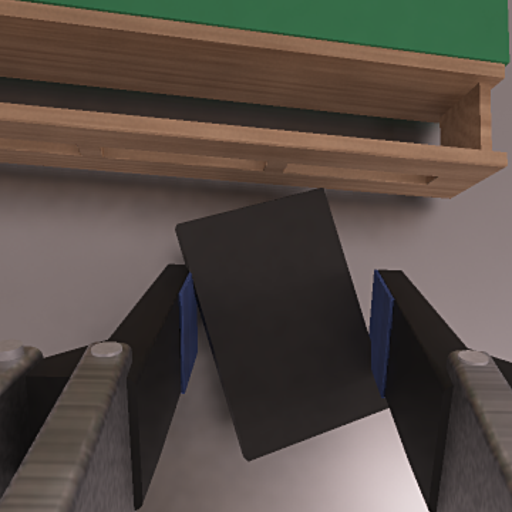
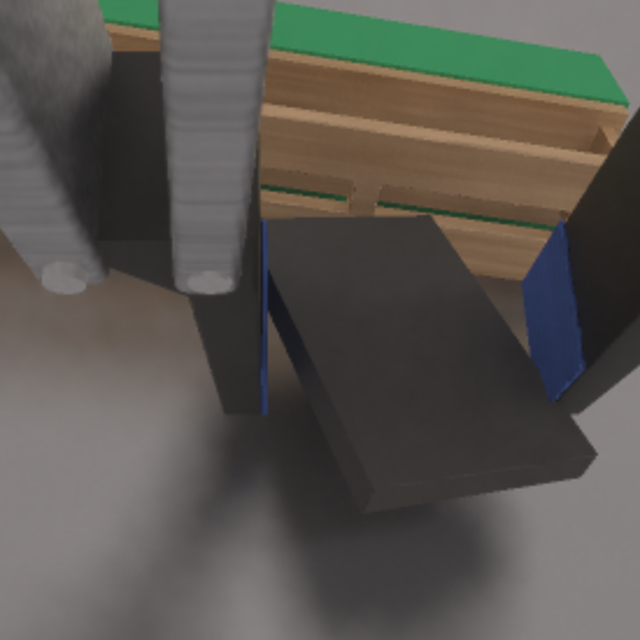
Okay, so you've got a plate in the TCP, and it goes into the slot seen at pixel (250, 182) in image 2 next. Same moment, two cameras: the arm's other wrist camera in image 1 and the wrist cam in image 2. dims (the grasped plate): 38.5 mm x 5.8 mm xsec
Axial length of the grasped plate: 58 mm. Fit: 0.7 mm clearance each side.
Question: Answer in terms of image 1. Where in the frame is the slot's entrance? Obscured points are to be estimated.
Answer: (185, 159)
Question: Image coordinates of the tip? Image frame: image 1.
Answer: (250, 207)
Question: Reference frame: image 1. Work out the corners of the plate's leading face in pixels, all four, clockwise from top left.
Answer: (176, 224), (323, 186), (316, 192), (174, 228)
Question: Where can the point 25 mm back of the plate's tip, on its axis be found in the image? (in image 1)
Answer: (279, 302)
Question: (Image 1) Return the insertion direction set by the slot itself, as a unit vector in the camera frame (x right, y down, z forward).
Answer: [0.02, -0.99, 0.13]
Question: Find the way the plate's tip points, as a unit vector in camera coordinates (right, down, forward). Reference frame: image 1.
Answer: [-0.29, -0.96, 0.03]
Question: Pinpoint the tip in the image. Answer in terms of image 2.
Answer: (337, 228)
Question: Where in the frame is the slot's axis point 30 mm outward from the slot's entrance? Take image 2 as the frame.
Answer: (247, 280)
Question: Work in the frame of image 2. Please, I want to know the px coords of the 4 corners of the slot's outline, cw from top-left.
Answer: (148, 151), (355, 181), (347, 212), (145, 184)
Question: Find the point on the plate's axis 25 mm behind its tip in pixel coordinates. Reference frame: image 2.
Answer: (391, 322)
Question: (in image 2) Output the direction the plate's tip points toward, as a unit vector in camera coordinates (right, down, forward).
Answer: [-0.32, -0.70, 0.64]
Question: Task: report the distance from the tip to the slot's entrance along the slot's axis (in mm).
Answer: 11 mm
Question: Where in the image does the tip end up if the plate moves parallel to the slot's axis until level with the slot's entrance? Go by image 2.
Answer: (333, 196)
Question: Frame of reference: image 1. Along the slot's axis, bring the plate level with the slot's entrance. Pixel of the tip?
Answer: (251, 165)
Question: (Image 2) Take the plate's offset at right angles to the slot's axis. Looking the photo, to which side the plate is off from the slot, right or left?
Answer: Right
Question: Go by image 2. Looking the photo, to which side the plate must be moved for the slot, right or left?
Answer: Left
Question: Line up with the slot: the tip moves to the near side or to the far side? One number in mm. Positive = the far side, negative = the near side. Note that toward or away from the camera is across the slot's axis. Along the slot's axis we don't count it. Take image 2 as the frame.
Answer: -4
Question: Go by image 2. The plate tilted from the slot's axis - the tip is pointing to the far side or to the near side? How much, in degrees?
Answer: Near side, 6 degrees
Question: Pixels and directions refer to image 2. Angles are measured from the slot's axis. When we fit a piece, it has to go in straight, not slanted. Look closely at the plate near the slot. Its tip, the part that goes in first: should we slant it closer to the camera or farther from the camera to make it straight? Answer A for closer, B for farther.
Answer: B
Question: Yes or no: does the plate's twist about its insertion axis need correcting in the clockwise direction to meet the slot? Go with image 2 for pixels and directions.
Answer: No
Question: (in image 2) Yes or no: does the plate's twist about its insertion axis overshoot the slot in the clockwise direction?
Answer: Yes
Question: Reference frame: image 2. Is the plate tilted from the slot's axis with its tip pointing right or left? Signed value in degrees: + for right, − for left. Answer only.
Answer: -18
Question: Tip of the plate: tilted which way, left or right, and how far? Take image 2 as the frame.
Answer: 18° to the left
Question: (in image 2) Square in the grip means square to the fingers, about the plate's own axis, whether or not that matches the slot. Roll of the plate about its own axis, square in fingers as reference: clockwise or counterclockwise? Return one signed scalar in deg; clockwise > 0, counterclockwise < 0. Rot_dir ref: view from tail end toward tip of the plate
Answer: 14
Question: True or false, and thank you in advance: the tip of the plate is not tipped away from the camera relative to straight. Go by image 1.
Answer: True
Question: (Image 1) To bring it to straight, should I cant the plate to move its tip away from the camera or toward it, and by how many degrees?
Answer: Tip away from the camera, 4°
